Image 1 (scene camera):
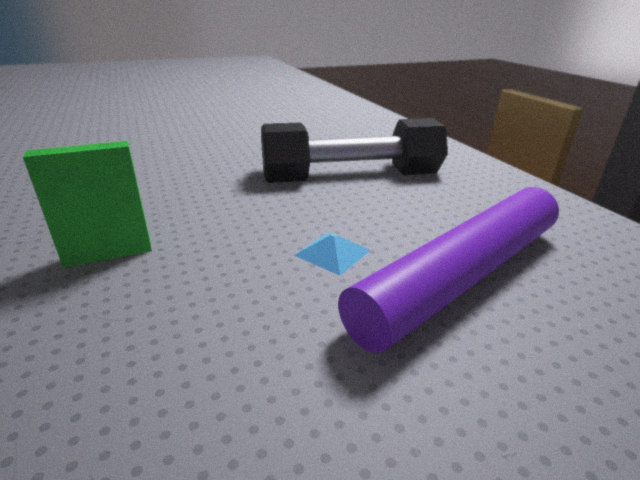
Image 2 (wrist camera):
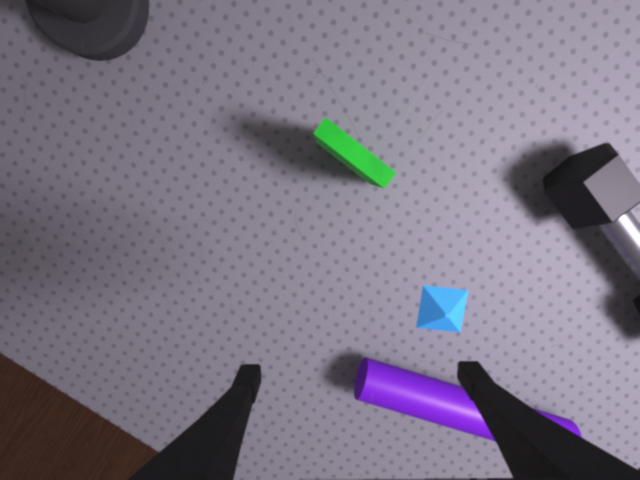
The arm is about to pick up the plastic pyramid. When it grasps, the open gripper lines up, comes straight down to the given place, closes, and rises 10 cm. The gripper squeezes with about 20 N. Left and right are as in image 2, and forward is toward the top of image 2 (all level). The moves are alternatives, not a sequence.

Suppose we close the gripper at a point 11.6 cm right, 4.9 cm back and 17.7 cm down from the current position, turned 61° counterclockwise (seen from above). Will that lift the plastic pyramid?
No

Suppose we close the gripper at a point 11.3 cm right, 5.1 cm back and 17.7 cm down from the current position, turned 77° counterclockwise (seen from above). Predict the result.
The fingers miss it, and close on air.
